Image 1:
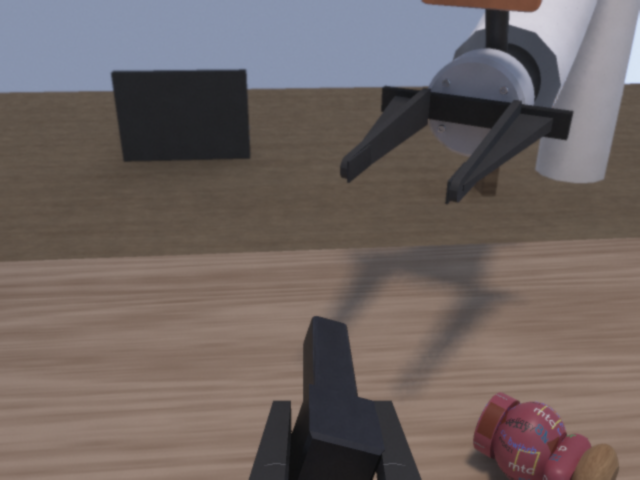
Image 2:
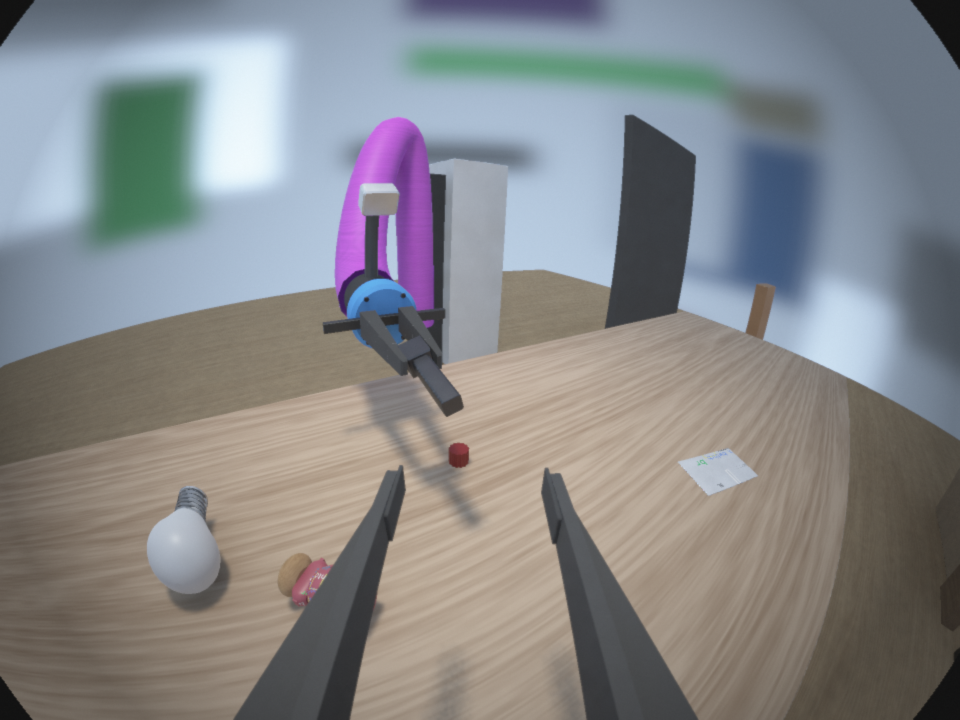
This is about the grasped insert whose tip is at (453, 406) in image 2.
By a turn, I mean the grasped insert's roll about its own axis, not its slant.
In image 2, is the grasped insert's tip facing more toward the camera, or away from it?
toward
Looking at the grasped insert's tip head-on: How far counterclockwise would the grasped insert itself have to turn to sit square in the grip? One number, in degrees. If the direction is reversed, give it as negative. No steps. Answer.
-17.4
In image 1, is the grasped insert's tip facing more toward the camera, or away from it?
away
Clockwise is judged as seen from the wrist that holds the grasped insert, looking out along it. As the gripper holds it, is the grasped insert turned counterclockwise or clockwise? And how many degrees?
17.4° clockwise
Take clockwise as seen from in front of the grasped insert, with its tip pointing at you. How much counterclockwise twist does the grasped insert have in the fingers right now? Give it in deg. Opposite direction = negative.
+17.4
